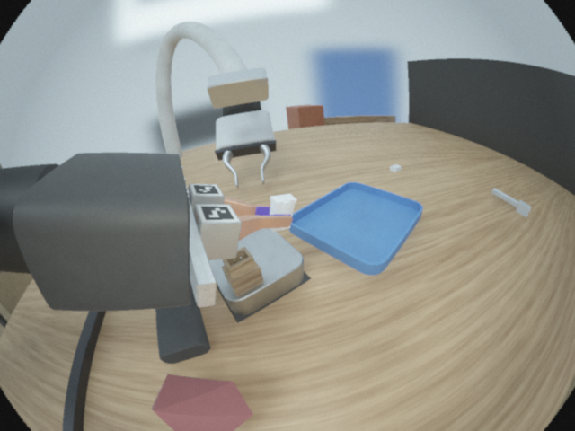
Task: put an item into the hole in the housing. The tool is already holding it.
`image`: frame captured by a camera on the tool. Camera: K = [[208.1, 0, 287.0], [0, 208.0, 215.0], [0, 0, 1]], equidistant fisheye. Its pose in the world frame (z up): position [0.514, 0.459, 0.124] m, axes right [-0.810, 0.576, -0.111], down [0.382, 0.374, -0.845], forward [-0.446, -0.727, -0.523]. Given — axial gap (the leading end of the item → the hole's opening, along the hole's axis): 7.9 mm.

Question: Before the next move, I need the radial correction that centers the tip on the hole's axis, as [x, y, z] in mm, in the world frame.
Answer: [29.6, -1.0, 0.1]
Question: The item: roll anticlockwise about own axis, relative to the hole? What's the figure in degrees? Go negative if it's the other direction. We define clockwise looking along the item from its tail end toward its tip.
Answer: -4
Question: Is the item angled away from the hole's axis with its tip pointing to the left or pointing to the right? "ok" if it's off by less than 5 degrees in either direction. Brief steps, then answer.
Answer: Tip at (278, 227)
10 mm back along its center line: (281, 213)
If it were straight, that would be at (277, 213)
The difference has a component of 3.9 px to the right
At about 1.74 px/mm, that's 3.9 / 1.74 = 2.2 mm
Its tail end leans asin(2.2 / 10) = 13° that way, so its tip points to the left
Answer: Left
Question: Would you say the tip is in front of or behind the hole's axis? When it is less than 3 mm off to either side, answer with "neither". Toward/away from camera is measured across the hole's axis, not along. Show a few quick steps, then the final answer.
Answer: Tip at (278, 227), hole at (237, 257)
Gap along the axis ≈ 7.9 mm
Pushed straight in, it lands at (280, 237)
Its miss has a component of 11.5 px away from the viewer
Scale that way ≈ 1.14 px/mm
Offset = 11.5 / 1.14 = 10.1 mm
Answer: Behind
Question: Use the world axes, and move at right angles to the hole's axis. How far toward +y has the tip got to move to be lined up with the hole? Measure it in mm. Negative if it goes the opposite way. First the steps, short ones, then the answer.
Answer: Move to the right ≈ -27.9 mm, along [-0.93, 0.37, -0.03]
Move away from the viewer ≈ -10.0 mm, along [-0.37, -0.93, 0.08]
y: -27.9 × 0.37 + -10.0 × -0.93 = -1.0 mm
Answer: -1.0
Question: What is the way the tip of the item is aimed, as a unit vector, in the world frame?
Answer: [0.21, -0.15, -0.97]
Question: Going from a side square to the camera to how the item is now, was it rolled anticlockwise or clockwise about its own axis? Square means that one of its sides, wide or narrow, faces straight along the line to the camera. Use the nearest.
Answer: Anticlockwise
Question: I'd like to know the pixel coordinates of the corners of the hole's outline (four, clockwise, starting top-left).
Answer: (225, 258), (243, 249), (249, 256), (230, 266)
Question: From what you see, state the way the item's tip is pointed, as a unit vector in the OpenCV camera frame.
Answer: [-0.15, 0.84, 0.52]
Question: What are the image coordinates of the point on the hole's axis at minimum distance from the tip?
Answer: (233, 247)
